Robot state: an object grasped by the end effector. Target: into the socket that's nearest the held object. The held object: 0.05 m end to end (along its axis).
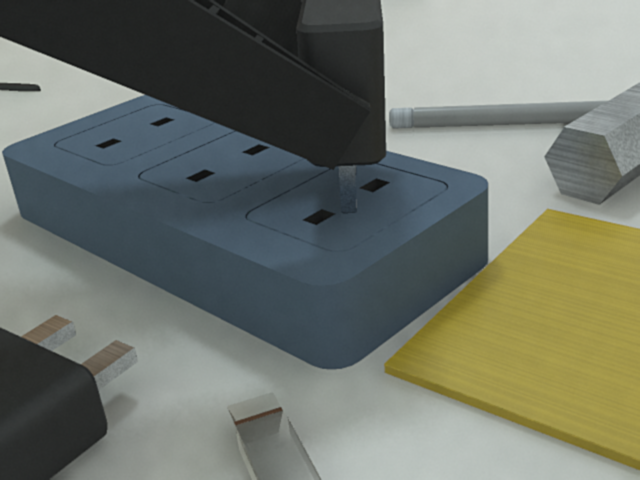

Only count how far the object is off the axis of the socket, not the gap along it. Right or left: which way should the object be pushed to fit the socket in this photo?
It should be pushed to the left.
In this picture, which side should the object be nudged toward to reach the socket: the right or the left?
It should be nudged toward the left.
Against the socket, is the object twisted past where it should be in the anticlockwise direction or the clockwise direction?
anticlockwise
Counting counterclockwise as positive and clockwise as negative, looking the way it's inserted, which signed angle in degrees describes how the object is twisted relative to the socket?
41°
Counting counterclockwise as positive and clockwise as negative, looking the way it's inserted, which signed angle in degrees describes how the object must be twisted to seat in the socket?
-41°
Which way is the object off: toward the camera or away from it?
Away from the camera, 5.9 mm.
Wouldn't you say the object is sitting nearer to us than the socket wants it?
No
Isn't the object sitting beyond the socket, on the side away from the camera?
Yes
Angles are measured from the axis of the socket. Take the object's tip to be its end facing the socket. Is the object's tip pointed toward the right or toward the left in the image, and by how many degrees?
Toward the left, 2°
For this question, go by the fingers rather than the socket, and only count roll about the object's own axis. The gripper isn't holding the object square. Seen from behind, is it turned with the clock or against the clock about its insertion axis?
It's turned against the clock.
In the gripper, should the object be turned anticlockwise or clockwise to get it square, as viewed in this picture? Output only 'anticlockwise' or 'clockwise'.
clockwise
